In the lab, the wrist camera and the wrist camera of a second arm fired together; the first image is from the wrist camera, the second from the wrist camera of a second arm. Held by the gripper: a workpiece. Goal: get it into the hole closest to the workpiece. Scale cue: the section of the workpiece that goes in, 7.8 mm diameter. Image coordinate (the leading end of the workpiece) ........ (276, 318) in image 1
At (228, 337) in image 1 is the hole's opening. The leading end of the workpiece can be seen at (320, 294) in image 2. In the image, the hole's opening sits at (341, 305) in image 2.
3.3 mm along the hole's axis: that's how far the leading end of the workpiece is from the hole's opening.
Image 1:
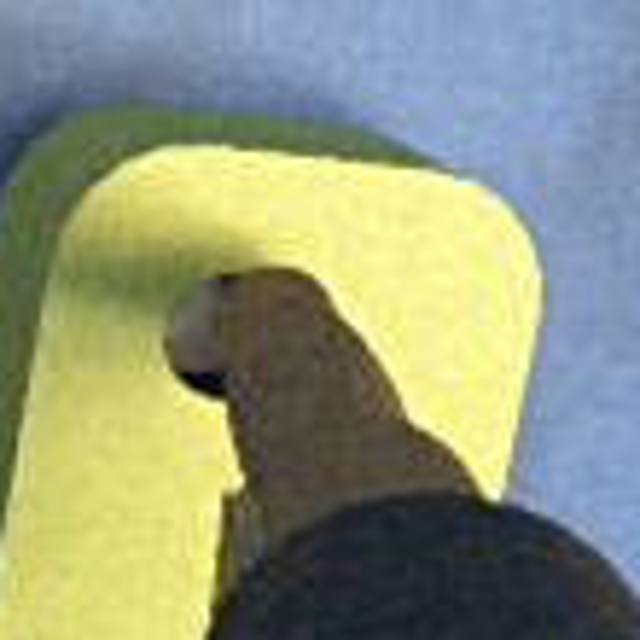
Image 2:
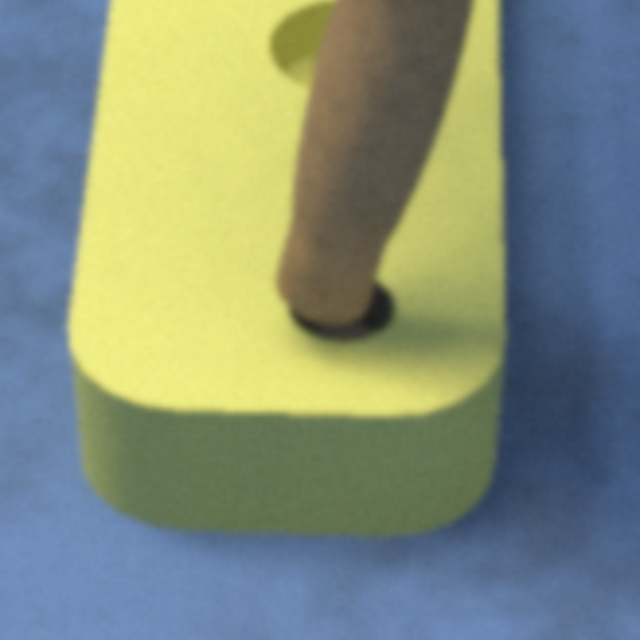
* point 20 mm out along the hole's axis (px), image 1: (344, 439)
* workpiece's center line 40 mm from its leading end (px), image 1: (378, 584)
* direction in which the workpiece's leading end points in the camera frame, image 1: [0.08, -0.22, 0.97]
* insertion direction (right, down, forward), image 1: [-0.16, -0.18, 0.97]
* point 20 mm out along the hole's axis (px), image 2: (345, 99)
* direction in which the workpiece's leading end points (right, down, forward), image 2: [-0.26, 0.64, 0.72]
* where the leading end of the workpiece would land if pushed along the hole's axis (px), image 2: (320, 326)
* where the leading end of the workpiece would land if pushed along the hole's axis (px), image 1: (258, 303)
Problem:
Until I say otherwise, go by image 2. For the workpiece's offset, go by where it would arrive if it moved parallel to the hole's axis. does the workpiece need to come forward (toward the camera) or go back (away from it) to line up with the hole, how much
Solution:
back, 2.6 mm
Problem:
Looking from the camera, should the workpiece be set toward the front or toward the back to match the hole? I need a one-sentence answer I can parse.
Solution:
It should be set toward the back.
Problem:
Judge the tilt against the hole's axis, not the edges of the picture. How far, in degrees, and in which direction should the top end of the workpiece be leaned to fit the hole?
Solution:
13.3° to the left
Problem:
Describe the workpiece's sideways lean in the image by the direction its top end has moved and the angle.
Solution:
Right, 13.3°
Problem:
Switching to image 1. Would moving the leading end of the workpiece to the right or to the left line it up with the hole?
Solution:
left
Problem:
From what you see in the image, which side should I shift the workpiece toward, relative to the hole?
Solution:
The left
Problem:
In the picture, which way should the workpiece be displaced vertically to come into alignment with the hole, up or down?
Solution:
Down
